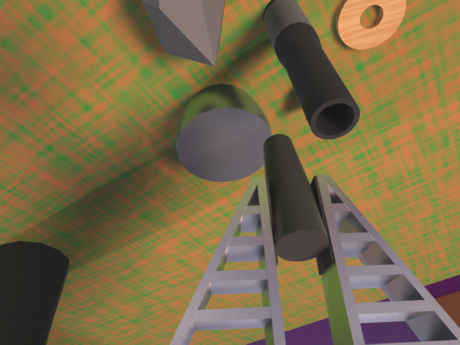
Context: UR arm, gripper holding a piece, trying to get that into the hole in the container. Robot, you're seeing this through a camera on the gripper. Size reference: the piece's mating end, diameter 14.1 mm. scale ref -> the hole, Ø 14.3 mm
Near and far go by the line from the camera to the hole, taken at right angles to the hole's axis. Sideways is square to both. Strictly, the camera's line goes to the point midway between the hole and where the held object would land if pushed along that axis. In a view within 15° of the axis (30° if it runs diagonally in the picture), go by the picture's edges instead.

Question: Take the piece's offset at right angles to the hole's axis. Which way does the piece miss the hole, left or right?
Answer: left
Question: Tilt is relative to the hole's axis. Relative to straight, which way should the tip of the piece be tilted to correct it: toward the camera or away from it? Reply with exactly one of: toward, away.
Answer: toward
